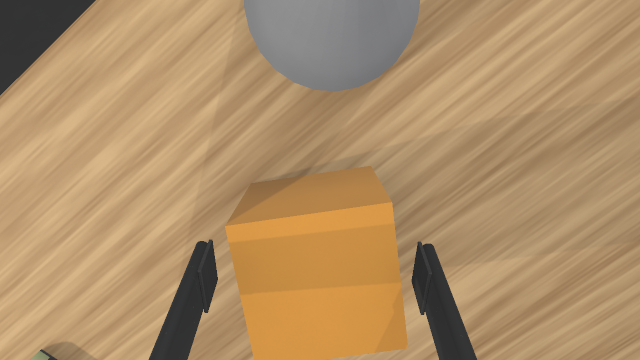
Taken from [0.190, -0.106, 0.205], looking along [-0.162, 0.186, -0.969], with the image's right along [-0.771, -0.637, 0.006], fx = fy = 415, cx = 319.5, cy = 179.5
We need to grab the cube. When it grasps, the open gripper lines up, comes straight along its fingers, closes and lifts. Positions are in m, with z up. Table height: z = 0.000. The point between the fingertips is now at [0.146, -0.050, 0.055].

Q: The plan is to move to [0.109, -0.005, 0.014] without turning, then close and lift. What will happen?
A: The fingers miss it, and close on air.

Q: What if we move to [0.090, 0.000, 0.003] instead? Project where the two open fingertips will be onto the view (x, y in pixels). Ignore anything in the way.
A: [266, 342] and [406, 343]

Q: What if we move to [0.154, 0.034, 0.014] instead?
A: [126, 333] and [276, 334]

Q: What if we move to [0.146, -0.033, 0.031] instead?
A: [206, 263] and [377, 265]

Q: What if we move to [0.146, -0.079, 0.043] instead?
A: [264, 197] and [455, 199]
